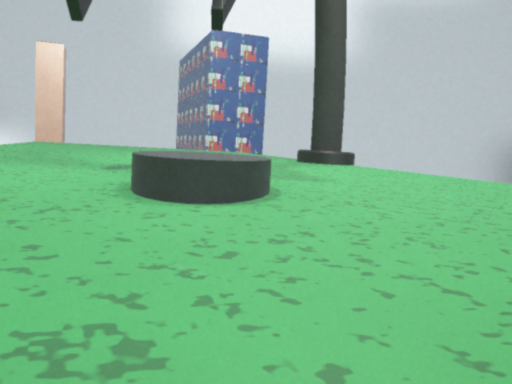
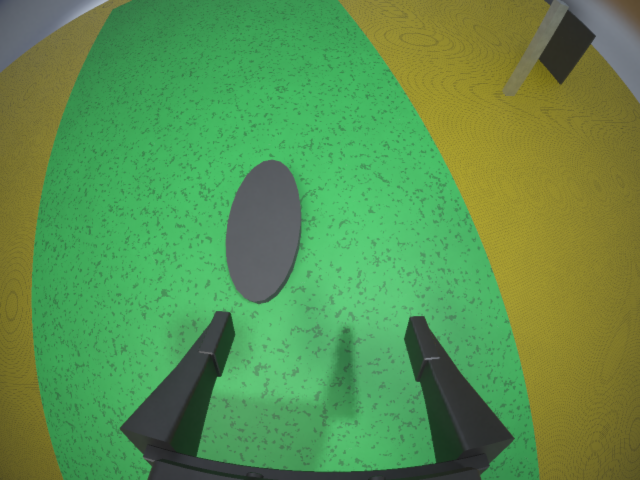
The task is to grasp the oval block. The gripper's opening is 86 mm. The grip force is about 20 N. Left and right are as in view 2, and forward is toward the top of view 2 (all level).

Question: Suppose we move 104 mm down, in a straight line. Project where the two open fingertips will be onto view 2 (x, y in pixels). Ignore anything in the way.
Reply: (268, 330) and (371, 333)

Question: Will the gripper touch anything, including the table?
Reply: Yes.

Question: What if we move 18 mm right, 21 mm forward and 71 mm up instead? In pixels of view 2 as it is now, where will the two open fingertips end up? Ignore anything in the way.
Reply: (229, 233) and (514, 240)

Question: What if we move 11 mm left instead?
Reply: (213, 322) and (385, 329)

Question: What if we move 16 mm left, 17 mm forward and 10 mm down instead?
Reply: (213, 292) and (371, 297)

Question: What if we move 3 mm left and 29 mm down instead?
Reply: (241, 326) and (386, 330)
